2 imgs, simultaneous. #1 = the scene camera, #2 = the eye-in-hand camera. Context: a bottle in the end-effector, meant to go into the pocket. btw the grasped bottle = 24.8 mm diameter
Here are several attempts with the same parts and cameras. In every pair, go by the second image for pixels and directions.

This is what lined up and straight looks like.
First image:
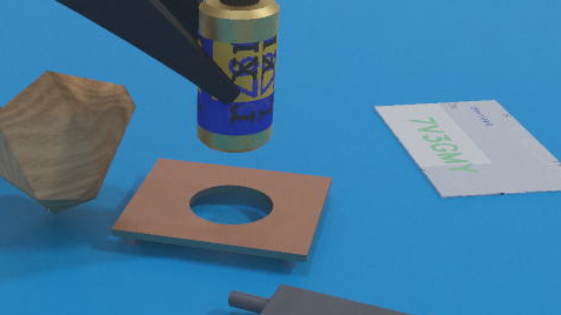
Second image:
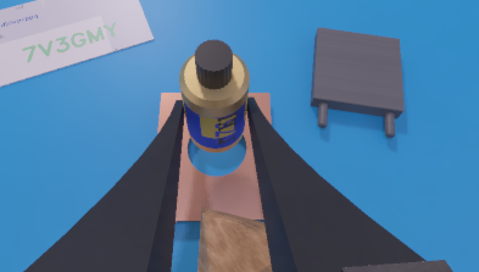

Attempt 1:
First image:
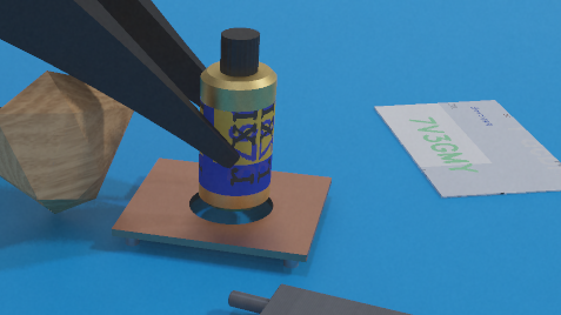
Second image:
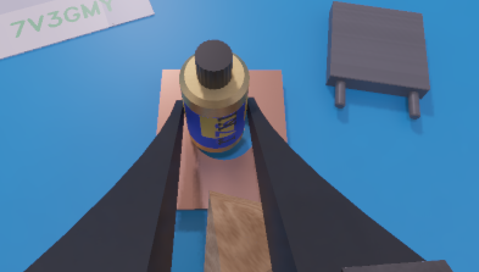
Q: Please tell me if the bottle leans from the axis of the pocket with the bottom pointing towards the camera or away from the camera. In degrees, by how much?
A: 0°
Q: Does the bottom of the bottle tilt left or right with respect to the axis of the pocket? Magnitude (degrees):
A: 0°
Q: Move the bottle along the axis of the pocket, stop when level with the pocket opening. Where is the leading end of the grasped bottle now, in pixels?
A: x=216, y=128
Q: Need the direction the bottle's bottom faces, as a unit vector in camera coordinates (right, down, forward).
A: [-0.06, 0.51, 0.86]
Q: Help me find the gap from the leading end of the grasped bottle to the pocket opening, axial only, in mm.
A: 0.8

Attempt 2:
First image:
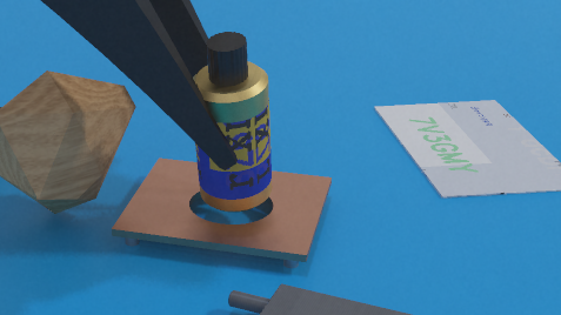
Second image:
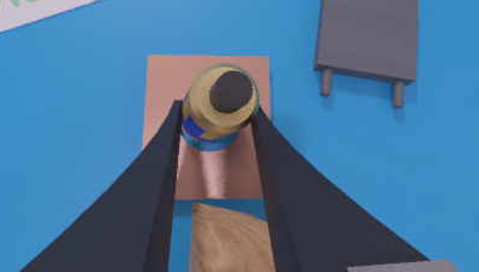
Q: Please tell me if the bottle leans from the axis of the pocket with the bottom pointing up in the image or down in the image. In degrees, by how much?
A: 3° up
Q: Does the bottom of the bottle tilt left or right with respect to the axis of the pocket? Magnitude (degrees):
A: 11° left
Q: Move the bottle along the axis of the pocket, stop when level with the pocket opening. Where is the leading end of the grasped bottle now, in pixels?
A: x=205, y=116
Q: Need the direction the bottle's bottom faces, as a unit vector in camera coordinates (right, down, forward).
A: [-0.26, 0.23, 0.94]
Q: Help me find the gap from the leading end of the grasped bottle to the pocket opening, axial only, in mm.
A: 3.2

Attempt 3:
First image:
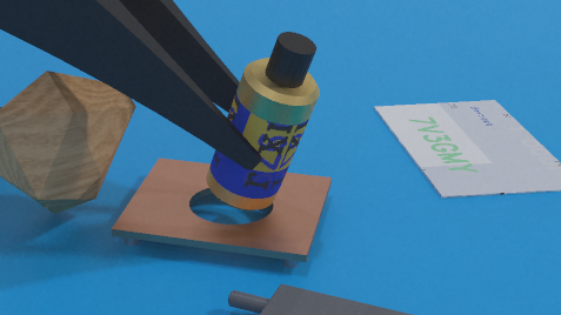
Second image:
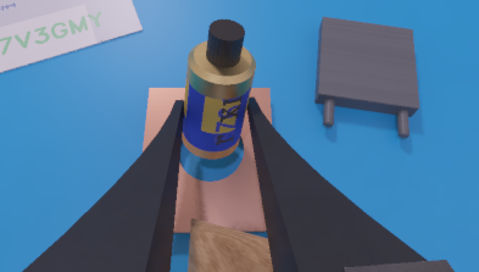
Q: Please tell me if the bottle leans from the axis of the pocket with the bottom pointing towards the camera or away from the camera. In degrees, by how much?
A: 16° towards
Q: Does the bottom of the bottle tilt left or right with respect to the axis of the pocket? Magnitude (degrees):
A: 8° left
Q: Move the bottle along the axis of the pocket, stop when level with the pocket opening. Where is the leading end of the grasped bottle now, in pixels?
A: x=210, y=143
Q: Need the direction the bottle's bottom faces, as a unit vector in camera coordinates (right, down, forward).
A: [-0.16, 0.73, 0.66]
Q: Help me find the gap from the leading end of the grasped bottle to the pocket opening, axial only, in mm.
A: 5.6

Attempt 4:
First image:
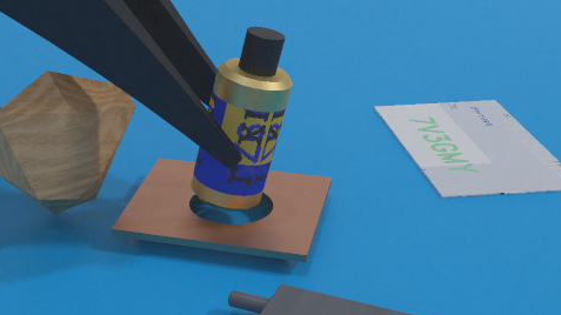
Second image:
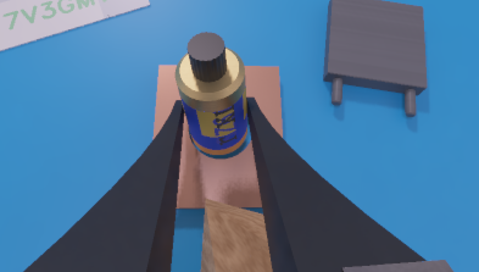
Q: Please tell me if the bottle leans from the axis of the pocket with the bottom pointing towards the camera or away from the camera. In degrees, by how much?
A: 11° towards
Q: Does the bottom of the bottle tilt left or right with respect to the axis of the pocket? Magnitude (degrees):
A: 4° right
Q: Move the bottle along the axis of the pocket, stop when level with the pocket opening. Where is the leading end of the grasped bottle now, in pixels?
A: x=219, y=132
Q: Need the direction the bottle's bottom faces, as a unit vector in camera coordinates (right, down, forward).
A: [0.02, 0.58, 0.81]
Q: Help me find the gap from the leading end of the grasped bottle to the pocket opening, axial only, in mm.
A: 2.2

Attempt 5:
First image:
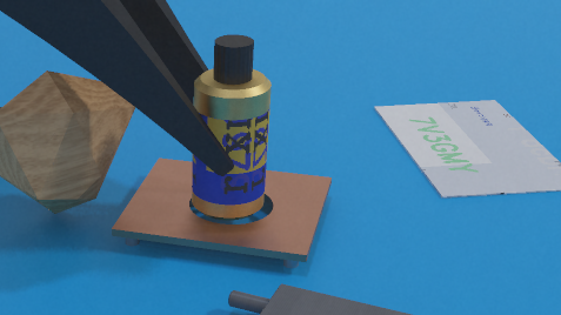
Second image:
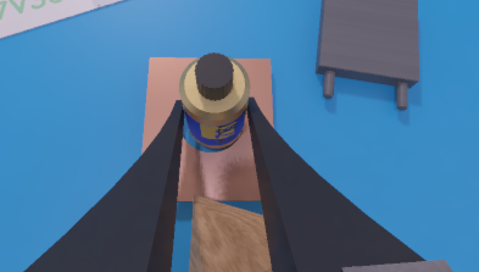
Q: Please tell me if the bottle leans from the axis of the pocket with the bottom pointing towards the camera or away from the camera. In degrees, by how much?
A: 0°
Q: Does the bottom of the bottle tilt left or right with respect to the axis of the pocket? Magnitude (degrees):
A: 0°
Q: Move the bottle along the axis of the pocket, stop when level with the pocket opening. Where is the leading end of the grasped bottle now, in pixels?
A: x=216, y=122
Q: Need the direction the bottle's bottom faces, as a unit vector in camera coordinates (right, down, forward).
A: [-0.07, 0.38, 0.92]
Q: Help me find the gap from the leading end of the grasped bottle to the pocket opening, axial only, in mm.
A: 0.2
